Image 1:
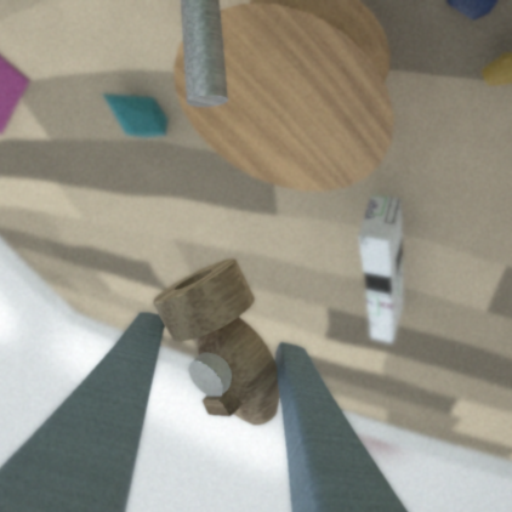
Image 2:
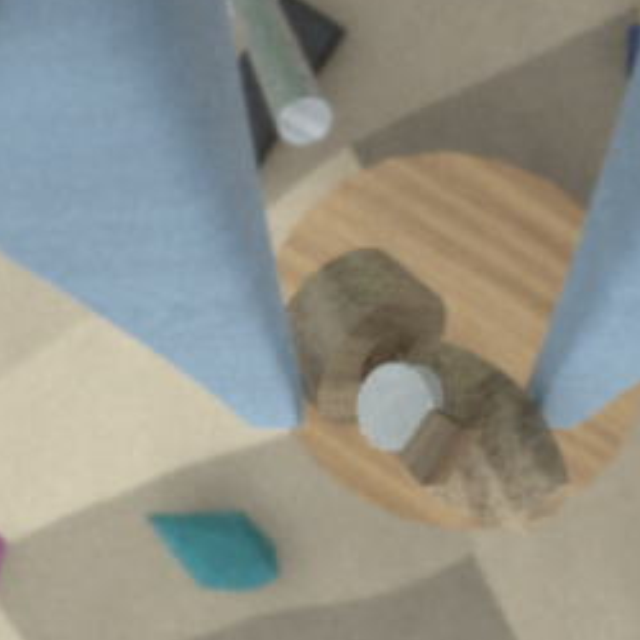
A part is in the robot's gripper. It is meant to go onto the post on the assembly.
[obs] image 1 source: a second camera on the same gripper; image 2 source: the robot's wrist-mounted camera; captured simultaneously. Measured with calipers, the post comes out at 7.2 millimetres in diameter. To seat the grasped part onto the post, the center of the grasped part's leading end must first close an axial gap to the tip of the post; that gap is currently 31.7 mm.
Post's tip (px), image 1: [207, 101]
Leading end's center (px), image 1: [193, 279]
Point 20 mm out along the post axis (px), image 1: [214, 213]
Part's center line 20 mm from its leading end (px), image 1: [240, 370]
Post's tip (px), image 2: [304, 121]
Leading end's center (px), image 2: [335, 314]
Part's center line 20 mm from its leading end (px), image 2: [463, 431]
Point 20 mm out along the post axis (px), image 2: [344, 212]
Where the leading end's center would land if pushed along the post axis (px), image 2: [274, 151]
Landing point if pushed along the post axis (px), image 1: [183, 108]

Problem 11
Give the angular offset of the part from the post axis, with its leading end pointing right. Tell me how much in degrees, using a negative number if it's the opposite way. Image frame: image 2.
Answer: -22

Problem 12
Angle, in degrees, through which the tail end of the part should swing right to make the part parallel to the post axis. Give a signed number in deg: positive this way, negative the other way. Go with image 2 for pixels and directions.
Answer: -22

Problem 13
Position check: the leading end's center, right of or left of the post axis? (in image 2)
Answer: Left

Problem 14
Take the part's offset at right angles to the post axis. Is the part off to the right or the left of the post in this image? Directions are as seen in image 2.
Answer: The left

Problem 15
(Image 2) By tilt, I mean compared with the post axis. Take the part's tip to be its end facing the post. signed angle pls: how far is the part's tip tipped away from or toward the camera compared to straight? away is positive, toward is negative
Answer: -8°

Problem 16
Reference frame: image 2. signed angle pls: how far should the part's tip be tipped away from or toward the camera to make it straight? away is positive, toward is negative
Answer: +8°

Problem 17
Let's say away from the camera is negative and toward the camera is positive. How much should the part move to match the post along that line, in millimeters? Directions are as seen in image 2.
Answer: +2.8 mm

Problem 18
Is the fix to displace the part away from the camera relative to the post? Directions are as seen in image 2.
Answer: No
